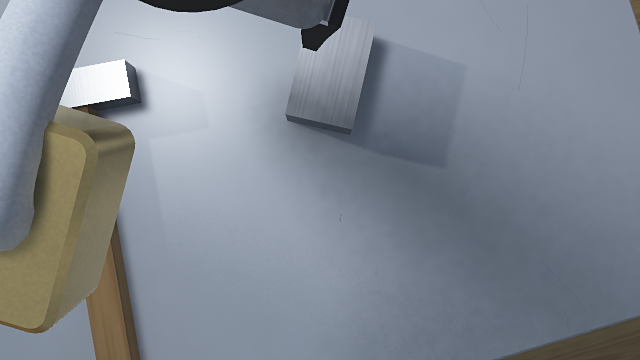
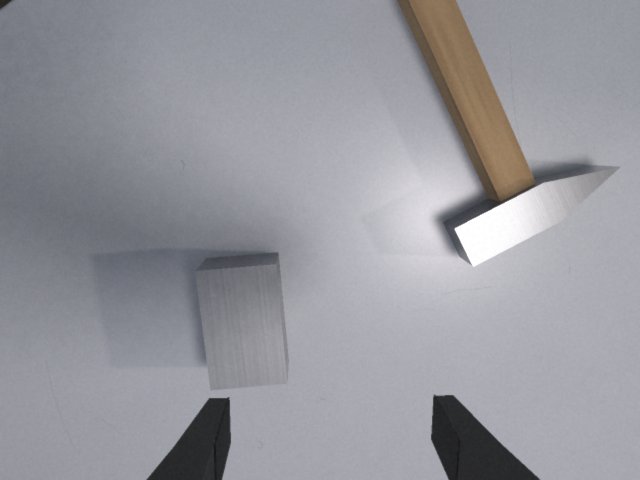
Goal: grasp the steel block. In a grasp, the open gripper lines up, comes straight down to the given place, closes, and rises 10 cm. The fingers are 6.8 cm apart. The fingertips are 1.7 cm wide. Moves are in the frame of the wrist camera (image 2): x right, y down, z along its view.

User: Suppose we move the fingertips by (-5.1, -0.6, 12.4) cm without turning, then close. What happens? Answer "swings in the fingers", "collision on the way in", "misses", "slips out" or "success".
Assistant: success

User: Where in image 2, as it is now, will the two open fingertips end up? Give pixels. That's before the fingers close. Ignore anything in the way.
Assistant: (182, 331) and (298, 331)

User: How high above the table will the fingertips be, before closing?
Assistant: 1.9 cm

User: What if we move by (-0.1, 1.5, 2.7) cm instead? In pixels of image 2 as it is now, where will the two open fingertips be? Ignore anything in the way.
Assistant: (240, 434) and (414, 431)

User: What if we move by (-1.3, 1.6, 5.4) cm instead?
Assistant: (222, 411) and (374, 409)

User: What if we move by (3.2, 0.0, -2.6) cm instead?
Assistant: (326, 453) and (564, 449)
